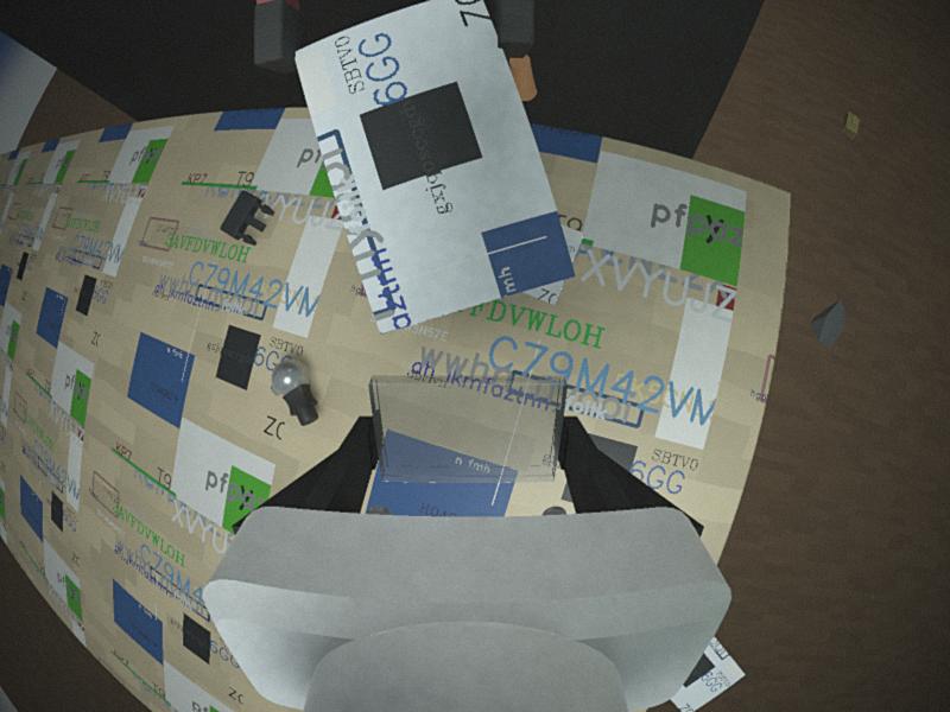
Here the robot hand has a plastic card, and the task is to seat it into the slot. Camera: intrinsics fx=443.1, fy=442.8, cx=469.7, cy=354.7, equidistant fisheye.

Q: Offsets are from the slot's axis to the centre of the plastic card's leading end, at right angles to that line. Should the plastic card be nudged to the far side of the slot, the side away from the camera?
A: Yes

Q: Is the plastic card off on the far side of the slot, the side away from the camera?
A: No

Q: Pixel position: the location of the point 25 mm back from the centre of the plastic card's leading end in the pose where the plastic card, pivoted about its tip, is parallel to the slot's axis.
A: (477, 209)

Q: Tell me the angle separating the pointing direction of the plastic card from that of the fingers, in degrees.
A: 21

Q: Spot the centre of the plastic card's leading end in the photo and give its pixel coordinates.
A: (476, 305)

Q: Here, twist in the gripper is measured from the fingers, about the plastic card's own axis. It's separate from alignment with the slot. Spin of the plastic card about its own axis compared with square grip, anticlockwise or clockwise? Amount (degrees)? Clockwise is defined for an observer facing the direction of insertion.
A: 2° clockwise

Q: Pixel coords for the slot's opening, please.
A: (467, 379)

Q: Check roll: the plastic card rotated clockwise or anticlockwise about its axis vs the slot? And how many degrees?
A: 0°

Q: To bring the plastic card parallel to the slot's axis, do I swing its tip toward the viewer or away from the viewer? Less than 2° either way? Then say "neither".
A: Away

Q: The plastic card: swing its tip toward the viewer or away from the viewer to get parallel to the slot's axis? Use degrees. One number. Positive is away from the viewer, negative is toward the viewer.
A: 12

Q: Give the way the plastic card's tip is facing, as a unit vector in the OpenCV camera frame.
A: [0.30, 0.92, 0.24]

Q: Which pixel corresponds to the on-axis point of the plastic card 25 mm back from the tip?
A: (447, 213)

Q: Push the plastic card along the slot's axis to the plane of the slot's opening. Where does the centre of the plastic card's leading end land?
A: (476, 385)

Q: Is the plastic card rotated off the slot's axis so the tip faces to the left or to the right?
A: Right

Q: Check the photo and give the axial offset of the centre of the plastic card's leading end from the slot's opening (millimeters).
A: 24.4

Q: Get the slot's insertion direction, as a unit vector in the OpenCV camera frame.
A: [0.00, 0.89, 0.45]

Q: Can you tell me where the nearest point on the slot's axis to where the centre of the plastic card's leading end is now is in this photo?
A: (467, 300)
